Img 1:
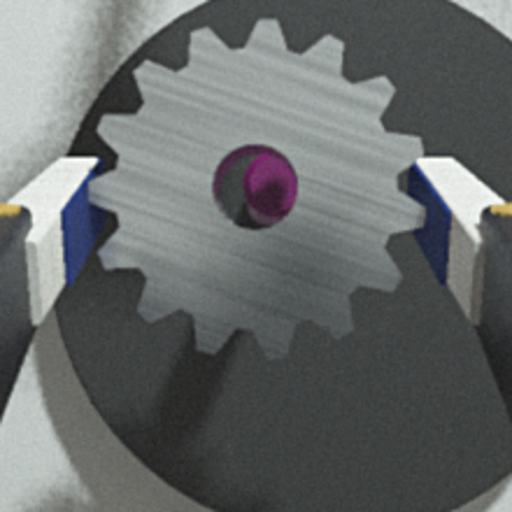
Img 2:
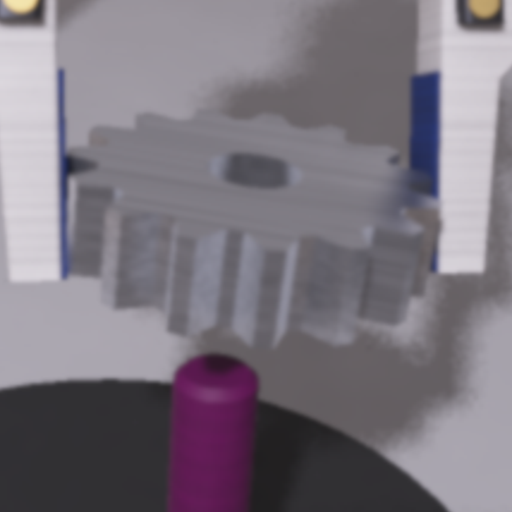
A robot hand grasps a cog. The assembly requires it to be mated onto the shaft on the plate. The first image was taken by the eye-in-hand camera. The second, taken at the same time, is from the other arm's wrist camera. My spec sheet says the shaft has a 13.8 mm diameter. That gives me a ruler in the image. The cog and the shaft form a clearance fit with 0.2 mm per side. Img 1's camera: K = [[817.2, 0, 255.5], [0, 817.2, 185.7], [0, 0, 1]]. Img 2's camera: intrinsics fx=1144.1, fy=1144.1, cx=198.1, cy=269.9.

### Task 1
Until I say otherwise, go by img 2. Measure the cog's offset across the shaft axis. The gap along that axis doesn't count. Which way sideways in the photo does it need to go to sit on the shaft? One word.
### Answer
left
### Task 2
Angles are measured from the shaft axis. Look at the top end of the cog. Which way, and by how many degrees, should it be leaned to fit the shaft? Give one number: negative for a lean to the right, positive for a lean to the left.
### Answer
+3°
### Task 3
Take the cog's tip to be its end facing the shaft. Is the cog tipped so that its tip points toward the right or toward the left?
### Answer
Its tip points toward the left.
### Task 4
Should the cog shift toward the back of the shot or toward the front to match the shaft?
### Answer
Toward the front
